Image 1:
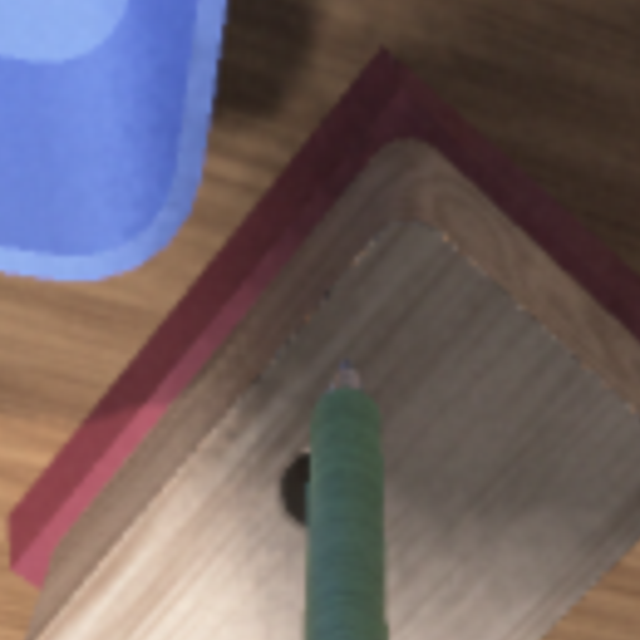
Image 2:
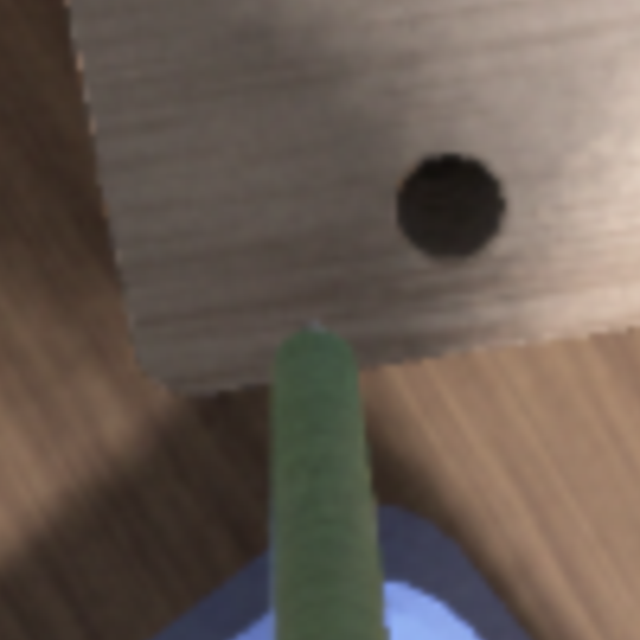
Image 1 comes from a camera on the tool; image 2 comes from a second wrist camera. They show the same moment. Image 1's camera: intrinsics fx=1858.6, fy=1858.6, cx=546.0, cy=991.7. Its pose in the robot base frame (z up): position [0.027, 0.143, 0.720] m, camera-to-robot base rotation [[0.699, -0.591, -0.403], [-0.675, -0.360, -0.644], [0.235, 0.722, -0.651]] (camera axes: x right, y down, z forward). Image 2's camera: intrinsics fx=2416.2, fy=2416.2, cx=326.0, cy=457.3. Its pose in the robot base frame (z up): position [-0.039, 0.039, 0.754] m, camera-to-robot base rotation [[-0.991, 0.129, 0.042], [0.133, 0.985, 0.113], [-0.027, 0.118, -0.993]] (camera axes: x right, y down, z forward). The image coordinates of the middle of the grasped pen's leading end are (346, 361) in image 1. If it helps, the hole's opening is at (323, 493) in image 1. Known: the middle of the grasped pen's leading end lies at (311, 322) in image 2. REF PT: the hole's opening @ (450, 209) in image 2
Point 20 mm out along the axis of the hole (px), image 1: (318, 570)
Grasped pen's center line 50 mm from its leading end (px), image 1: (345, 581)
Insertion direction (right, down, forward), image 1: [-0.07, -0.62, 0.78]
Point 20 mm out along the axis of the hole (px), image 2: (464, 268)
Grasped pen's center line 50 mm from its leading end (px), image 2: (322, 500)
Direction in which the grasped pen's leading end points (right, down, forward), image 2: [-0.02, -0.31, 0.95]
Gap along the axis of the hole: 1.6 mm
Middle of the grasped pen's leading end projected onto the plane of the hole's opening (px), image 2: (311, 317)
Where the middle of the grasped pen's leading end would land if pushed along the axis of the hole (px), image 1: (347, 356)
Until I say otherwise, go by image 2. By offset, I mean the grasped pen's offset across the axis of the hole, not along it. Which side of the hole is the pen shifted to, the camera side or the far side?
The far side, 8.6 mm.
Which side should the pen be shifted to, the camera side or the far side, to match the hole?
The camera side, 8.6 mm.
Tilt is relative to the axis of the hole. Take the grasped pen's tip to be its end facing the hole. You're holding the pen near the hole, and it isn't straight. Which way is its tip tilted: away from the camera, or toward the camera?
away
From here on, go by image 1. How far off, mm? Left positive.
-1.7 mm
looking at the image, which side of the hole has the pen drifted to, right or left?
right
